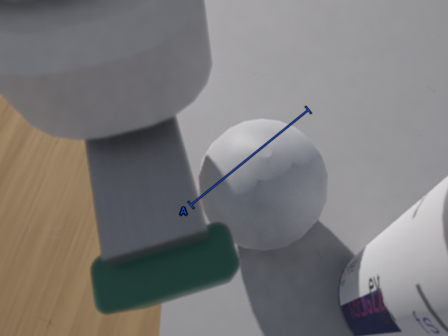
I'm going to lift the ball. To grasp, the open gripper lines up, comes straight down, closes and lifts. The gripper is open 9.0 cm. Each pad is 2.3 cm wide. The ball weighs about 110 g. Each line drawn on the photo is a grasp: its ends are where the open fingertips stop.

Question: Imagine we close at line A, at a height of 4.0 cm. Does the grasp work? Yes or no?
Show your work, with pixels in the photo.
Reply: Open fingertips: (191, 204) and (308, 109)
Way in: clear.
The fingers overlap it by 3.0 cm from their tips.
Width at the pads: 6.8 cm
Once gripped, the pads press on it about 15° from head-on.
Weight: about 110 g
Center of mass: (262, 185), 1.5 cm horizontally from the middle of where it's gripped
The pads can hold that.
Answer: Yes
